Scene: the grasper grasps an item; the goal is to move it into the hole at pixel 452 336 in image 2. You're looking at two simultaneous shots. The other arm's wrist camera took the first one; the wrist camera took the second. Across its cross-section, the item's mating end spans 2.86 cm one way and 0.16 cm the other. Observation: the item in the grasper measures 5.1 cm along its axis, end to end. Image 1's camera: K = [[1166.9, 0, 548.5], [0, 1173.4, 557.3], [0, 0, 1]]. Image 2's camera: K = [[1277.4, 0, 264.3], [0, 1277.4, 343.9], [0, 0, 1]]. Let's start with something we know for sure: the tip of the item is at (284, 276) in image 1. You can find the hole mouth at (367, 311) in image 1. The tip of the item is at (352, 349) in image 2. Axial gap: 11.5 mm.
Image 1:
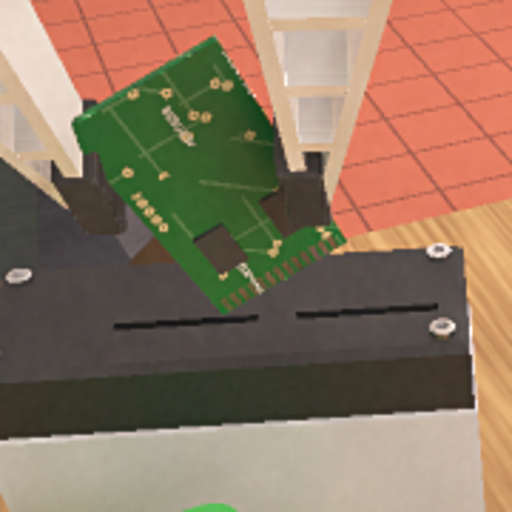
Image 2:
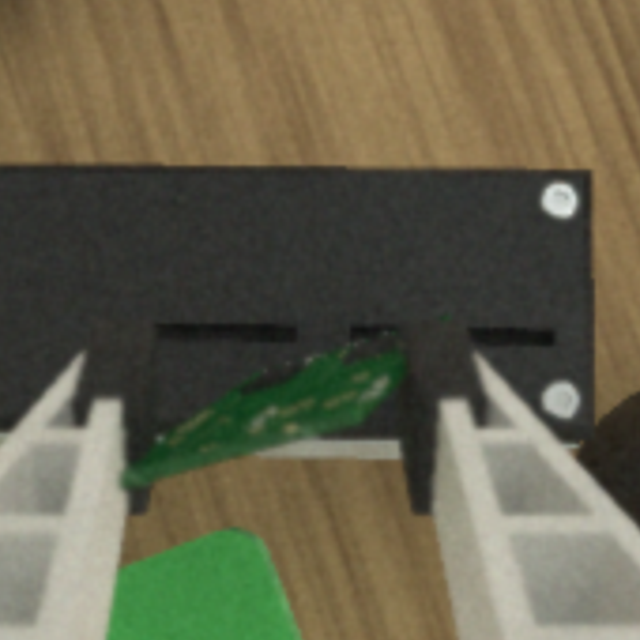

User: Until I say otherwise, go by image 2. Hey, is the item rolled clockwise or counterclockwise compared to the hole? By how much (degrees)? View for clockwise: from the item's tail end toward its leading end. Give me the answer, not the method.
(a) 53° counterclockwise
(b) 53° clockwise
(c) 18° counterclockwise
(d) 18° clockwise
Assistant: c
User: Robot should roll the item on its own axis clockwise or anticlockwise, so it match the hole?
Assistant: clockwise
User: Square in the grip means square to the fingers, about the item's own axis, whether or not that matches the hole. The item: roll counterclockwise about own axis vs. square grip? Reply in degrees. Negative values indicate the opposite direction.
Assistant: 20
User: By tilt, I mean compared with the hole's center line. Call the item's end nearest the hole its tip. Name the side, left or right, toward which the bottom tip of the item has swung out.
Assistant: right
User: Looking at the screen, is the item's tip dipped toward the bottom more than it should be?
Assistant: No
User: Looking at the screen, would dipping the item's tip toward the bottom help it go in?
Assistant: Yes
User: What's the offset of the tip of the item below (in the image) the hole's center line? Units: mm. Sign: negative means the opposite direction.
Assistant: 3.3
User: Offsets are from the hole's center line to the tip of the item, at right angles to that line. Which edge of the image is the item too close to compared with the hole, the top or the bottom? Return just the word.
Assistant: bottom
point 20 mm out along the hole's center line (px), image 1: (354, 224)
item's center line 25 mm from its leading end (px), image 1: (221, 192)
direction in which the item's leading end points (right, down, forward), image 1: [0.26, 0.39, 0.88]
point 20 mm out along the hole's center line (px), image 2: (468, 316)
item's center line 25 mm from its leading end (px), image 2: (299, 392)
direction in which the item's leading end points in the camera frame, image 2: [0.31, -0.20, 0.93]
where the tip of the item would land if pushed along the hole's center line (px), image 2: (349, 359)
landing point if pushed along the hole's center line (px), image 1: (294, 325)
